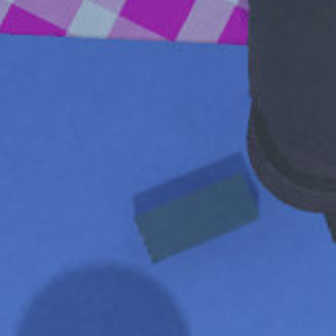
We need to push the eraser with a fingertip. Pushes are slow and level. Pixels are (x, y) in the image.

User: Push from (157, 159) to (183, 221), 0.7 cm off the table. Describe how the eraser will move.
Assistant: It slides, and turns counterclockwise by about 20° (seen from above).

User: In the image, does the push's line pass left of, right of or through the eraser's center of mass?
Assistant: Left of it

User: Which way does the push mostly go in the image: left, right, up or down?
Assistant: down
